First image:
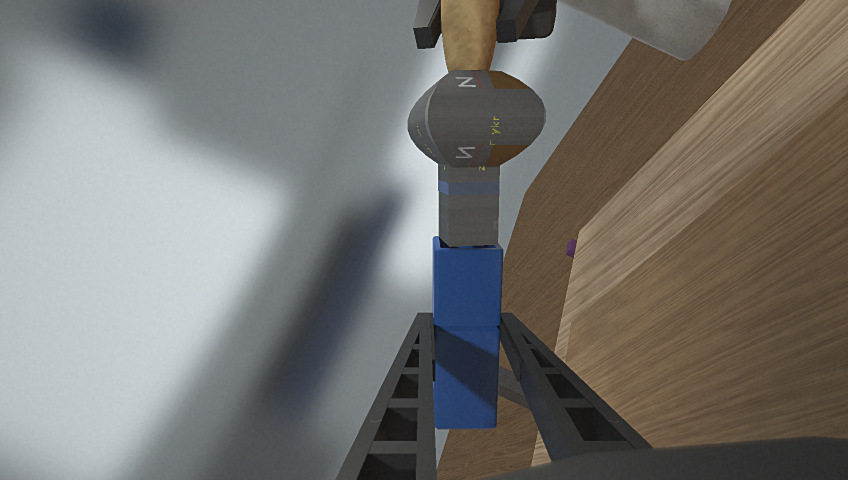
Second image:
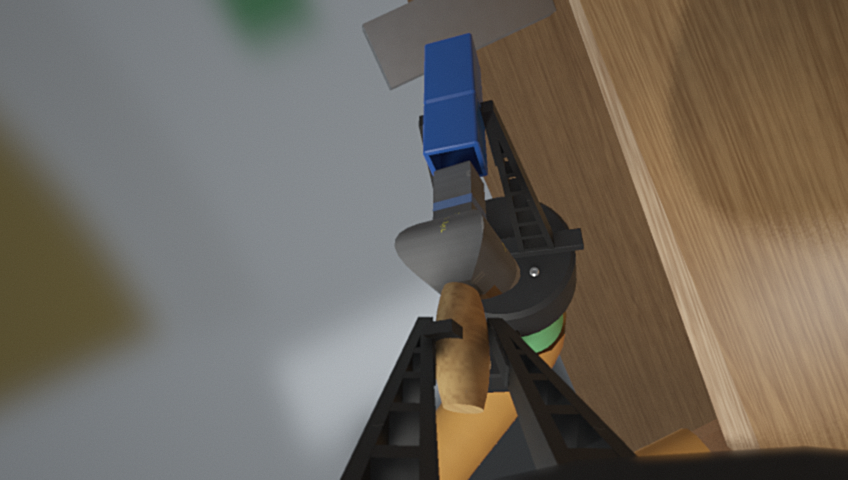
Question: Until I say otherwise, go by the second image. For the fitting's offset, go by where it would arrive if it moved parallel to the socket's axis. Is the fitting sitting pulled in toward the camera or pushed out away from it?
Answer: Pushed out away from the camera, 4.8 mm.
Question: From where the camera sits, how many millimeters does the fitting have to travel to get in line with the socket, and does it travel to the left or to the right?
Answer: 0.8 mm, to the left
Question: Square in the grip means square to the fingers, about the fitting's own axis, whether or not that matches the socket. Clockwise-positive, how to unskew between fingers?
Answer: +28°
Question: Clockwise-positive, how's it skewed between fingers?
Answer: -28°
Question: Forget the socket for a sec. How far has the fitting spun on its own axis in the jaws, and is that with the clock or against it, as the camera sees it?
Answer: 28 degrees against the clock
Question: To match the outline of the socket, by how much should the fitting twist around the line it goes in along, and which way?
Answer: Clockwise, 10°.
